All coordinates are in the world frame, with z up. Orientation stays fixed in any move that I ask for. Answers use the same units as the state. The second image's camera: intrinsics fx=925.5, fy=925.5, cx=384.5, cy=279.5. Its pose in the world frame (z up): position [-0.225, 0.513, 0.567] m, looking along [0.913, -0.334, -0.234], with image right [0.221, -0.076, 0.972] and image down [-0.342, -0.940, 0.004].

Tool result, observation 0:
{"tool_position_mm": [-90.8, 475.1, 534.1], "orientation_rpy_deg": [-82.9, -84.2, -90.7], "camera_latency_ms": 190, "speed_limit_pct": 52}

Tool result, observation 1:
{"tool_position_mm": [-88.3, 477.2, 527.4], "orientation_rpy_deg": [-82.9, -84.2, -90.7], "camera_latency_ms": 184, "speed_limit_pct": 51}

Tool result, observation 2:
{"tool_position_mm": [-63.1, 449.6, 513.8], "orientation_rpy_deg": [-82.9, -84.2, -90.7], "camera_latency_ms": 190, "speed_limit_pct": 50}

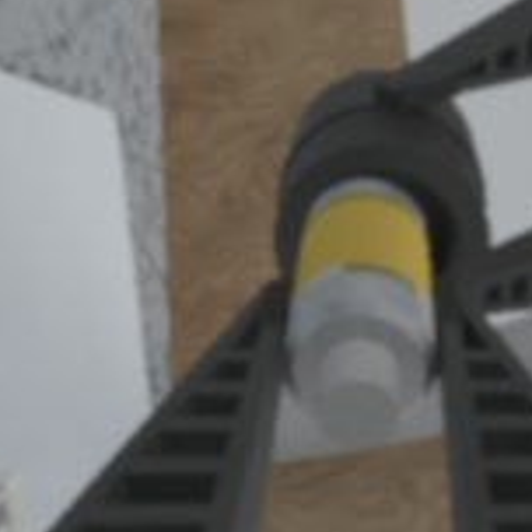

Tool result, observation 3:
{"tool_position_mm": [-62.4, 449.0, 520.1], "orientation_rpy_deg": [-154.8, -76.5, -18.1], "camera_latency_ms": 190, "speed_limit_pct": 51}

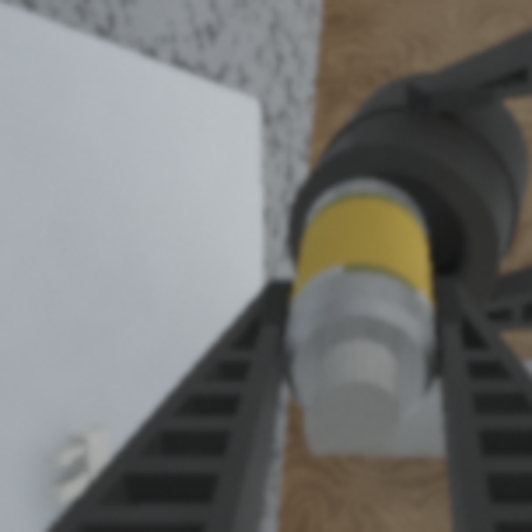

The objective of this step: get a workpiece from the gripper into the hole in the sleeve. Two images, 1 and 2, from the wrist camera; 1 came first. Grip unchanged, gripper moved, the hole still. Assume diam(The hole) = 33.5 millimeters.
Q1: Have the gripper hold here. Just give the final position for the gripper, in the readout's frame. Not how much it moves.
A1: [-62.4, 449.0, 520.1]
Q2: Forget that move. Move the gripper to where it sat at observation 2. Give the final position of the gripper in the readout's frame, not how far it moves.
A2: [-63.1, 449.6, 513.8]
